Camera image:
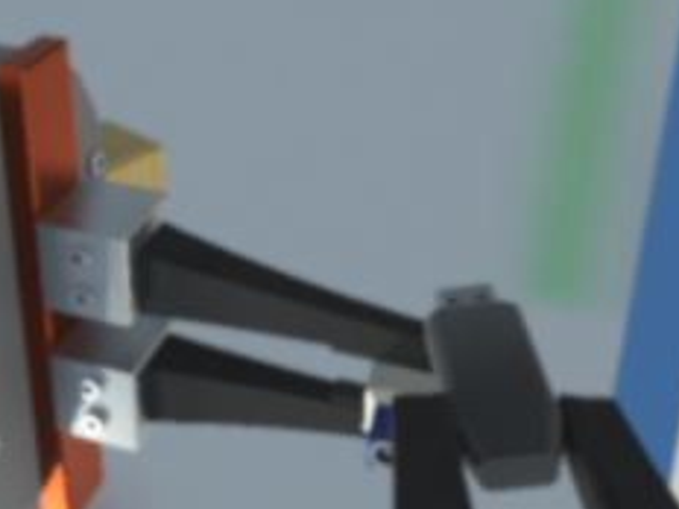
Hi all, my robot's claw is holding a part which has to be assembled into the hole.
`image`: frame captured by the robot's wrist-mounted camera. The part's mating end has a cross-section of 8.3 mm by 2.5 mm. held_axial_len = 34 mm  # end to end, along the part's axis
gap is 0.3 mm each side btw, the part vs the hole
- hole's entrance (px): [404, 459]
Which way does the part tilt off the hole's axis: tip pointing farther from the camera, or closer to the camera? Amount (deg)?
3° farther
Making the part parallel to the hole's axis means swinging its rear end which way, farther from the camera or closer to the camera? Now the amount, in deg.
3° farther
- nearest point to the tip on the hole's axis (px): [401, 475]
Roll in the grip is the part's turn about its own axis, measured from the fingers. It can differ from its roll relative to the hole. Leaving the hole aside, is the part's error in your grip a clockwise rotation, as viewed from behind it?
No
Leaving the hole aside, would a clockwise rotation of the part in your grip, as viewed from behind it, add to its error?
No
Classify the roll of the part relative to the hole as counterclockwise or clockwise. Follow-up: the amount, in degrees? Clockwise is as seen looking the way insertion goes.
9° counterclockwise
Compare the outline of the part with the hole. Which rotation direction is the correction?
Clockwise
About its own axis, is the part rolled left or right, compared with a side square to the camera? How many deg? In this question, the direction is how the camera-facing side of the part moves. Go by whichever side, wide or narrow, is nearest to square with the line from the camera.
10° right
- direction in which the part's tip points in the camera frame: [0.02, -0.37, 0.93]
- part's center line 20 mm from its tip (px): [492, 388]
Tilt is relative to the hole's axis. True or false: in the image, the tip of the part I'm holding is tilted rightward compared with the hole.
False
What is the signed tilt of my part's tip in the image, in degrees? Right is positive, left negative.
-13°
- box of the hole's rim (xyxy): [375, 447, 434, 471]
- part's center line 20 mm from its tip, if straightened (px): [451, 391]
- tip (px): [463, 293]
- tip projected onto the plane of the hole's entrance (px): [465, 279]
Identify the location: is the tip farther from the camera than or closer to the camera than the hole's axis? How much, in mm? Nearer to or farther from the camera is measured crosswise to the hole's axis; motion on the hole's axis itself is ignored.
33.2 mm closer
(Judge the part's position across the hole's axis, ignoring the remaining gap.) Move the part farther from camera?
Yes
